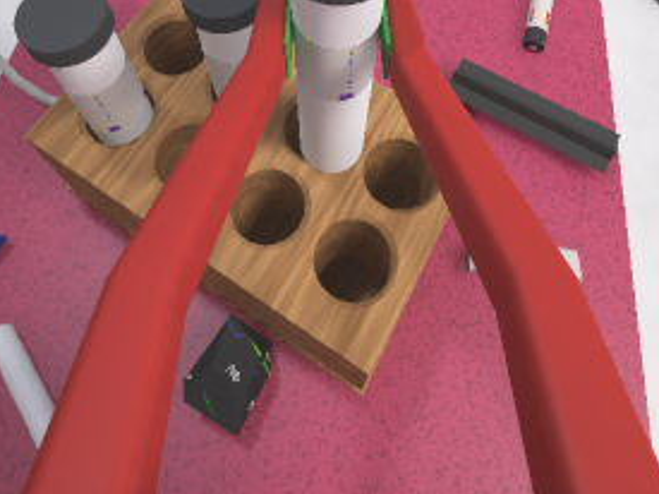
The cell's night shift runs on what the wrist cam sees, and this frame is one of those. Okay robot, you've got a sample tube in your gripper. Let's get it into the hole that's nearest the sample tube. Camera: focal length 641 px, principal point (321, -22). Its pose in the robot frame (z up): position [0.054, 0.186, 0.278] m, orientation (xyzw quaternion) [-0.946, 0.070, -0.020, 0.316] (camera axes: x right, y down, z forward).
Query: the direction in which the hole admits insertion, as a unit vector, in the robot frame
[0.00, 0.00, -1.00]

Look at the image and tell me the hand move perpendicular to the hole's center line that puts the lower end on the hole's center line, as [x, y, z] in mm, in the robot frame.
[-3.6, 8.5, 0.0]

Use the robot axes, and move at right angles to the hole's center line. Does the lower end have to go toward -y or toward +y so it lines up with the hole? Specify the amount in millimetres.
+y, 8.5 mm

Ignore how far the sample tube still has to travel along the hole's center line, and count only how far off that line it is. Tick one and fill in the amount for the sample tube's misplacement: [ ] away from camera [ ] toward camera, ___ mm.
Toward camera, 7.9 mm

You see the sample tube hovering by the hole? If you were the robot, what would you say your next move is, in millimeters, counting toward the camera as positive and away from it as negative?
-7.9 mm

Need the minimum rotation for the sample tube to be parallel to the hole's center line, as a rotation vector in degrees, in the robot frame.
[-1, 0, 0]

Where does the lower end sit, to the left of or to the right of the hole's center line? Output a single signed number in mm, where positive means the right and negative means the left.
4.7

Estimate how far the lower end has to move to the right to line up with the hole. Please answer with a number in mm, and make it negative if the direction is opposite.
-4.7

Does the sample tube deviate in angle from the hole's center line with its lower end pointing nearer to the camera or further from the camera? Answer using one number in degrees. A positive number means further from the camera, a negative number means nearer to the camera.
1
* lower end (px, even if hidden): (331, 143)
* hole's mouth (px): (318, 125)
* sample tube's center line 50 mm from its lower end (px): (334, 78)
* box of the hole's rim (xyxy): [283, 93, 353, 158]
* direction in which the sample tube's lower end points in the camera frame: [0.00, 0.59, 0.81]
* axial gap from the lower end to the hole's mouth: 2.2 mm
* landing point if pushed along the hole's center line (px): (331, 145)
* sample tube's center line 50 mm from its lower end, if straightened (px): (332, 76)
